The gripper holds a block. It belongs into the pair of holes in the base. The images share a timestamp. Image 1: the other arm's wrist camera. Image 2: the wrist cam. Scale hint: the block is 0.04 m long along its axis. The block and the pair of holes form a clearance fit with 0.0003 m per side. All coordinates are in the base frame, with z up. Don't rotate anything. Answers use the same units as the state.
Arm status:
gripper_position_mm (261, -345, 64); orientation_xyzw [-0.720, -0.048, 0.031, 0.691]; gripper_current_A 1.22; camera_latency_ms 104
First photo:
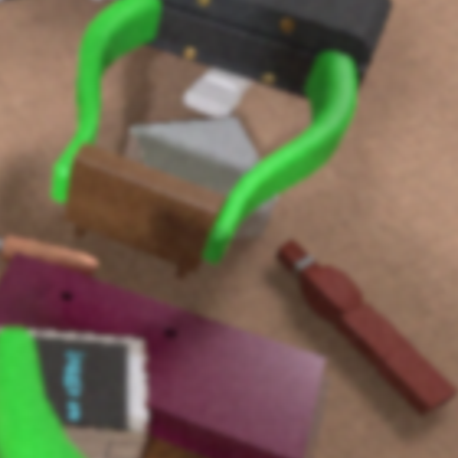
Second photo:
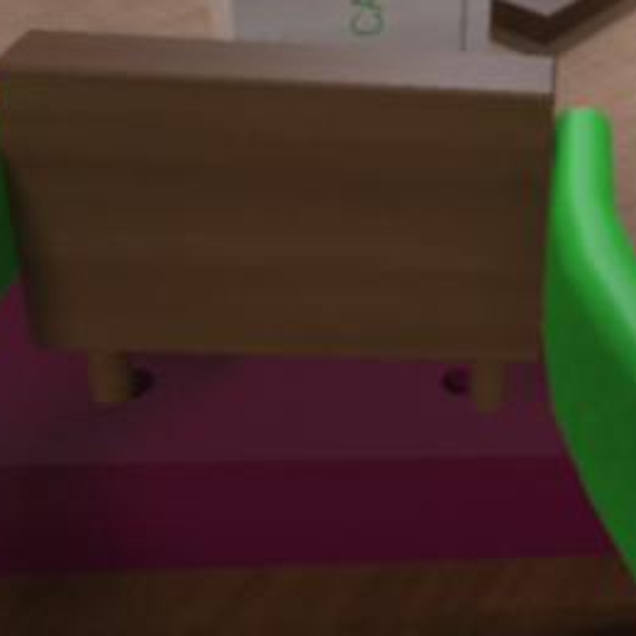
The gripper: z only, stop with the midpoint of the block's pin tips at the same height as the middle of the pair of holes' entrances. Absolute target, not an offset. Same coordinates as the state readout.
(261, -345, 50)
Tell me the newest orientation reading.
[-0.720, -0.048, 0.031, 0.691]
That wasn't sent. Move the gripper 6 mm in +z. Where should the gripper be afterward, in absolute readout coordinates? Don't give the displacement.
(261, -345, 70)
